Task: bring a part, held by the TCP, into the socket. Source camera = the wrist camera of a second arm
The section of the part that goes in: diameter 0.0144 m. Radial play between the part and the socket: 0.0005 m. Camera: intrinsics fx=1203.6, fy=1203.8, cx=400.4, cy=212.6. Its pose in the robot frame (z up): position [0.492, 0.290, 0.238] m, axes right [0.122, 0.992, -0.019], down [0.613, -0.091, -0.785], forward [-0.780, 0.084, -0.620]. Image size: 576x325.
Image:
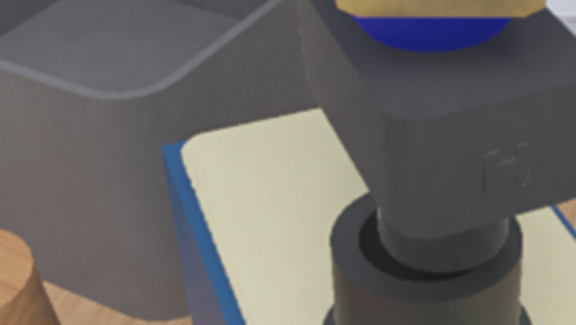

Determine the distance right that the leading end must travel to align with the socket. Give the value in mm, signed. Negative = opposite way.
-2.0

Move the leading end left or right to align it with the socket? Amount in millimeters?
2.0 mm left

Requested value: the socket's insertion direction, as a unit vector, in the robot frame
[0.00, 0.00, -1.00]

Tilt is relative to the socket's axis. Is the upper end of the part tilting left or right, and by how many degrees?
Left, 2 degrees

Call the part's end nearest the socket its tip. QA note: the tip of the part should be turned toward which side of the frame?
Left

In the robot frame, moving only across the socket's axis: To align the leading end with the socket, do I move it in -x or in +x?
-x
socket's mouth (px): (426, 237)
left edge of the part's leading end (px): (382, 233)
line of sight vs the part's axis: 51 degrees
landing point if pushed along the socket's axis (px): (444, 240)

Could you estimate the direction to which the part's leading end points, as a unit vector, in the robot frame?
[0.01, 0.03, -1.00]
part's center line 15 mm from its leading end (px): (439, 119)
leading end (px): (444, 231)
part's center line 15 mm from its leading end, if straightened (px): (444, 119)
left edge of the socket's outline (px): (358, 237)
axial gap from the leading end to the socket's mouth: 1.2 mm

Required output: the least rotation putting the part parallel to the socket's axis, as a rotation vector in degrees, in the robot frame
[-2, 0, 0]
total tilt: 2 degrees
